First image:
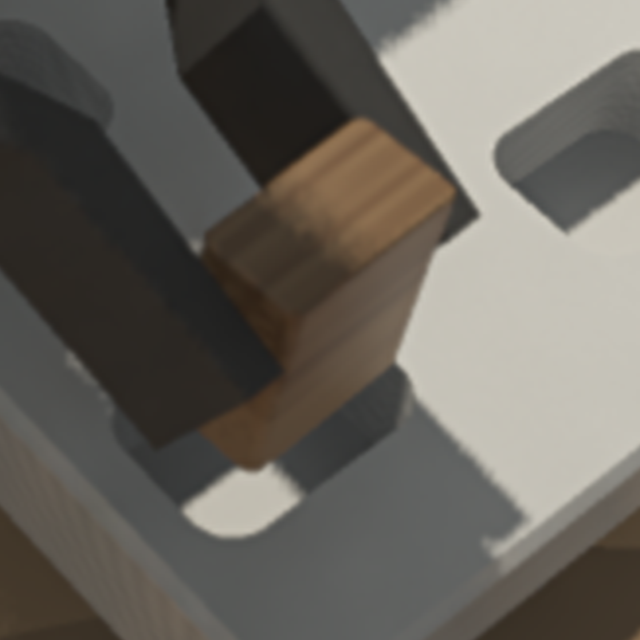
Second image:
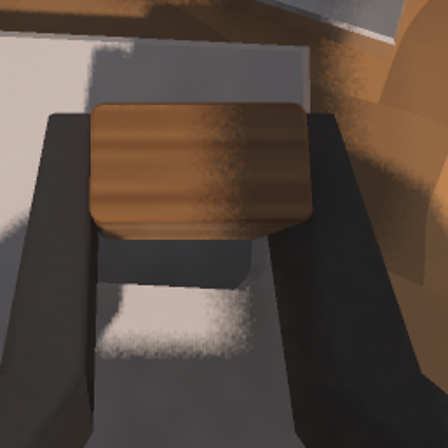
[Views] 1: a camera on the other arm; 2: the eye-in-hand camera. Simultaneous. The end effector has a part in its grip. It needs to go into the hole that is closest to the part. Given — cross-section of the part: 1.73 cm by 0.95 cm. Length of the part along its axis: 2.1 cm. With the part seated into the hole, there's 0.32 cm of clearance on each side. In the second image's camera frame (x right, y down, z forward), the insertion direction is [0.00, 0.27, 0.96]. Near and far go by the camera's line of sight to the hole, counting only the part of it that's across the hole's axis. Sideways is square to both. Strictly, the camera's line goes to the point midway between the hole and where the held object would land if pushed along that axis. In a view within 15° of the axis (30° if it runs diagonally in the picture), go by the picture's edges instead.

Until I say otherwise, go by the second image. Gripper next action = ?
Turn the part 3 degrees clockwise, as seen from its back end. Then slide it straight in.
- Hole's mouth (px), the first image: (264,407)
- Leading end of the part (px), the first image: (282,378)
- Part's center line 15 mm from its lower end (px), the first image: (316,264)
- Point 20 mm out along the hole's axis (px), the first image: (311,263)
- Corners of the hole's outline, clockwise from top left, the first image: (89,414), (300,271), (437,399), (224,555)
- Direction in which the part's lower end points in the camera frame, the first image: [-0.03, 0.60, 0.80]
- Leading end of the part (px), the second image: (180,194)
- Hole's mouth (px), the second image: (166,215)
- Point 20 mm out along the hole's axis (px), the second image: (178,188)
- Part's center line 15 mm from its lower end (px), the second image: (193,172)
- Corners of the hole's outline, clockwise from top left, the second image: (69,142), (268,153), (268,292), (59,280)
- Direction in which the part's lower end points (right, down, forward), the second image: [0.00, 0.25, 0.97]
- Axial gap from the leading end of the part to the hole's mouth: 7 mm
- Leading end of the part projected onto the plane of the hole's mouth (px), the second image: (175,203)
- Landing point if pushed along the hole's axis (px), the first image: (267,426)

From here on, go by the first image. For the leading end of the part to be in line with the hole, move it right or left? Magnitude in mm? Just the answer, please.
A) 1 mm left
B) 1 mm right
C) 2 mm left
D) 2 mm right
A

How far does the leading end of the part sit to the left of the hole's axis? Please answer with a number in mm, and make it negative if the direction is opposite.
-1
